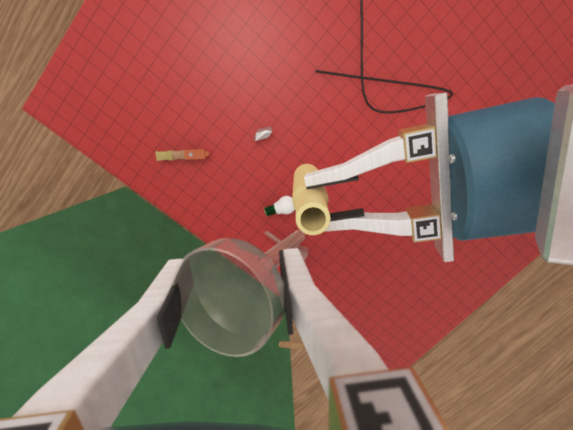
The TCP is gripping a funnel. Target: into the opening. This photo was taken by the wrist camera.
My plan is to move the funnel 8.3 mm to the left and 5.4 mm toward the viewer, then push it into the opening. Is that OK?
Not yet. That move goes the wrong way. Tilt the funnel's rear end 19 deg to the right and 7 deg away from the viewer, pivoting on its tip. Shift the funnel 8.3 mm to the right and 5.4 mm toward the viewer. Then slide it straight in.
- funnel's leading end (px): (299, 235)
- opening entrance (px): (313, 219)
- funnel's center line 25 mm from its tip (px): (281, 250)
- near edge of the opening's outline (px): (312, 207)
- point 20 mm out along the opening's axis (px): (315, 232)
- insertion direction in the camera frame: [0.03, -0.34, 0.94]
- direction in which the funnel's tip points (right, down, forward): [0.36, -0.23, 0.91]
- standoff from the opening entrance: 9.8 mm
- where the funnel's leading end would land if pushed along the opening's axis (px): (299, 229)
